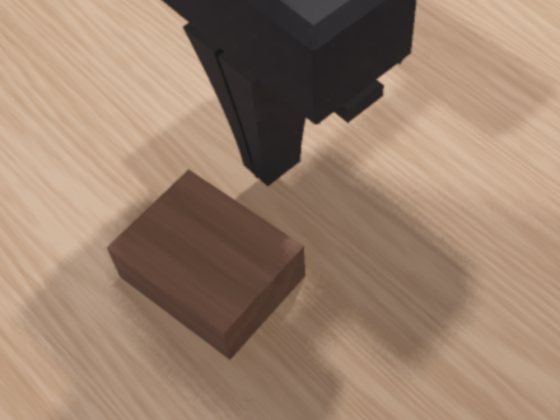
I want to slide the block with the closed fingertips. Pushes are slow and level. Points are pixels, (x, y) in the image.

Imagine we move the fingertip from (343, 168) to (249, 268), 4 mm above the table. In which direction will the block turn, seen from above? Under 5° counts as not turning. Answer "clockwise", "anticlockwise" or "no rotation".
clockwise
